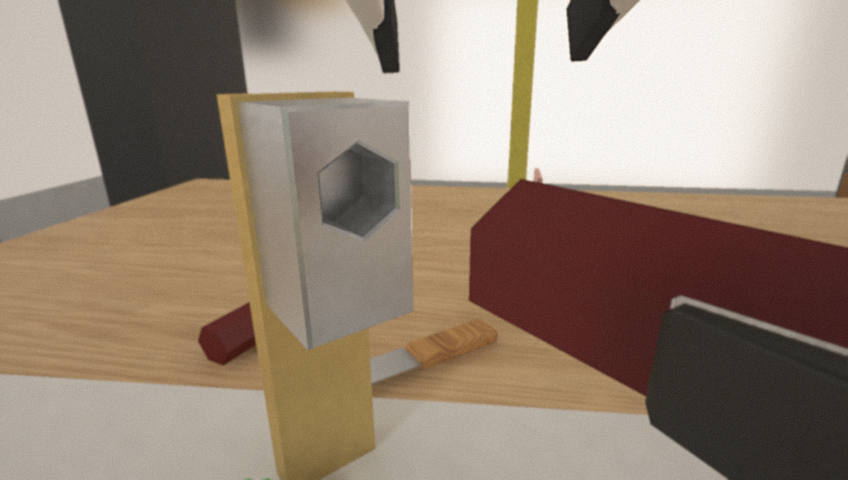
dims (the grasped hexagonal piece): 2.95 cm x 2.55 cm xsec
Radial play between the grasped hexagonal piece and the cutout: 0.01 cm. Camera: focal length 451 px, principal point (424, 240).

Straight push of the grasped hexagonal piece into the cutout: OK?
Yes. It's lined up and straight, so push it straight in.
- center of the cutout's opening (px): (361, 192)
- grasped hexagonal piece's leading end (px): (516, 250)
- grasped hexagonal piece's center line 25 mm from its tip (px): (633, 293)
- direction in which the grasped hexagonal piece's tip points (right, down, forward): [-0.60, -0.26, 0.75]
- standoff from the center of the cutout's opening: 63 mm
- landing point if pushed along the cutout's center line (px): (361, 192)
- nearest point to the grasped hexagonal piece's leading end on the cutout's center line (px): (516, 250)
